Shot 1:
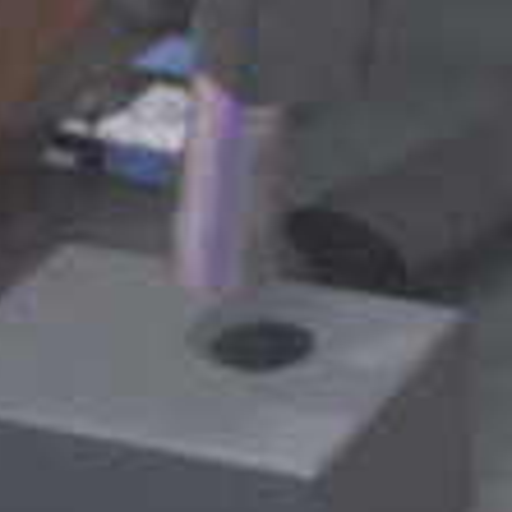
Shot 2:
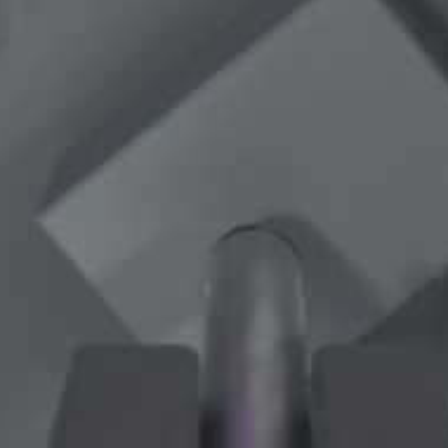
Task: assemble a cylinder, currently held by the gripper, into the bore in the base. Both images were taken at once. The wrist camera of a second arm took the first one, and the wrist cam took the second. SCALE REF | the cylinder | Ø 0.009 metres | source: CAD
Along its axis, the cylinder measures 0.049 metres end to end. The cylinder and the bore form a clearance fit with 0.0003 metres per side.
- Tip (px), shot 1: (222, 272)
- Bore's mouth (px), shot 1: (261, 346)
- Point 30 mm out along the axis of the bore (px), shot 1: (241, 35)
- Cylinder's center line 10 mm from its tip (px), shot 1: (233, 165)
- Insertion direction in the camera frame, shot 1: [0.03, 0.95, 0.31]
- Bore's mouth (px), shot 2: (254, 270)
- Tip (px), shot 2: (253, 271)
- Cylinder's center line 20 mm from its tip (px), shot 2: (255, 408)
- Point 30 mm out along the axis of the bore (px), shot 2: (255, 420)
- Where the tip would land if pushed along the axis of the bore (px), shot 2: (253, 238)
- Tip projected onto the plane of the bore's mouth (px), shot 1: (228, 356)
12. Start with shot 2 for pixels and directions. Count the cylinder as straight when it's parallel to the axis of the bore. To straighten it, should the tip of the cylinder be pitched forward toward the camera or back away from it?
The tip should be pitched back away from the camera.
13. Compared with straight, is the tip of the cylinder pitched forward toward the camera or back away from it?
The tip is pitched forward toward the camera.
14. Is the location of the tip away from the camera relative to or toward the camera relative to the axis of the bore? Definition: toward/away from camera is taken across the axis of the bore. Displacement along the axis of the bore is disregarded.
Toward
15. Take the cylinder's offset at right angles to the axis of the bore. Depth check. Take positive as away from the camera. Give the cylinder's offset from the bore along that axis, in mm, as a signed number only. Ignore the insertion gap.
-3.3
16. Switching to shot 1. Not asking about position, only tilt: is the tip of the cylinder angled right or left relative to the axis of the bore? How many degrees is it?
Left, 9°
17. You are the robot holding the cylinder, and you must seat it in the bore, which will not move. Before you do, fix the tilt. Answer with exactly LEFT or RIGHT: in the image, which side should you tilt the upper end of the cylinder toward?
LEFT
